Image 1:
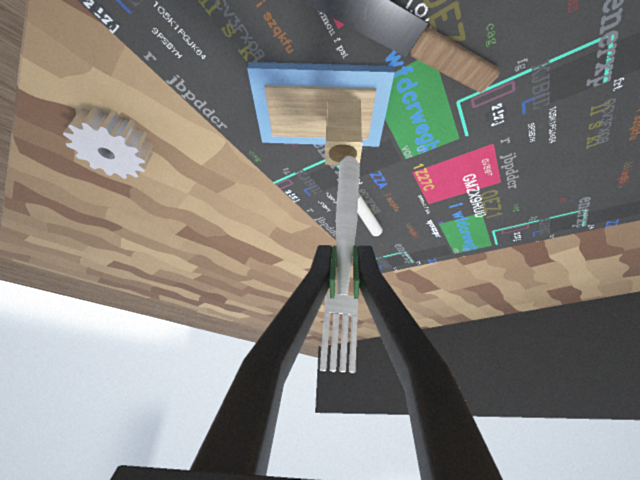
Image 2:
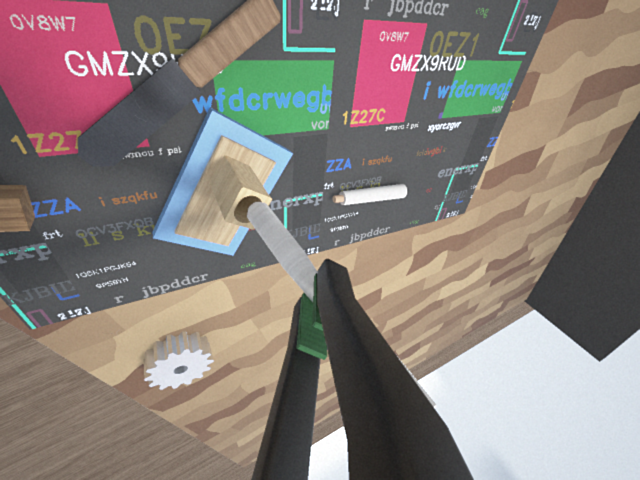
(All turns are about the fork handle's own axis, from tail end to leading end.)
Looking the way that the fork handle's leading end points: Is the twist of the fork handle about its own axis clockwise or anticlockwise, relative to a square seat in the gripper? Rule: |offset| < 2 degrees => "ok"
clockwise
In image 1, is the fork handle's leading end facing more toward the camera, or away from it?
away
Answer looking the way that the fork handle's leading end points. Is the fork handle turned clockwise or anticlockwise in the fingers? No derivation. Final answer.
clockwise
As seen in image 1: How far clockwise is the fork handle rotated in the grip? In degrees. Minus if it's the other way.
+27
